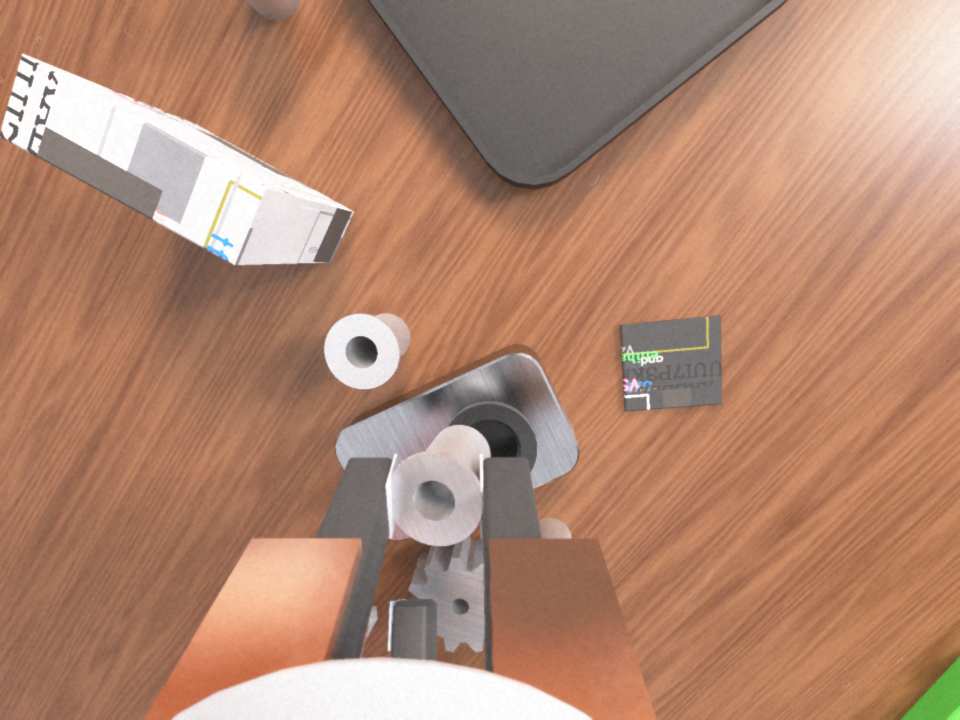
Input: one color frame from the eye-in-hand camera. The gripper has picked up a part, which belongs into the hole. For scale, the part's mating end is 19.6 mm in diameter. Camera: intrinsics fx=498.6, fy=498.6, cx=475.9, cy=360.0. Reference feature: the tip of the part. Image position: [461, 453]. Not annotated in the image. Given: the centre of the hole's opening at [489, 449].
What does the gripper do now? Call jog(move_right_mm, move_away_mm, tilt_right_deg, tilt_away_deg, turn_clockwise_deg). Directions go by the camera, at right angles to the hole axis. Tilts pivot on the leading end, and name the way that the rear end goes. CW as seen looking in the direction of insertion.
jog(9.5, 5.1, 6, -1, 0)
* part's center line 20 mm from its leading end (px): [446, 479]
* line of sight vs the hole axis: 22 degrees
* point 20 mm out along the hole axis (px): [486, 471]
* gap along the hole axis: 21.8 mm
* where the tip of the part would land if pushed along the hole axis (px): [468, 430]
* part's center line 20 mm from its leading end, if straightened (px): [453, 479]
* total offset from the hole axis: 10.8 mm
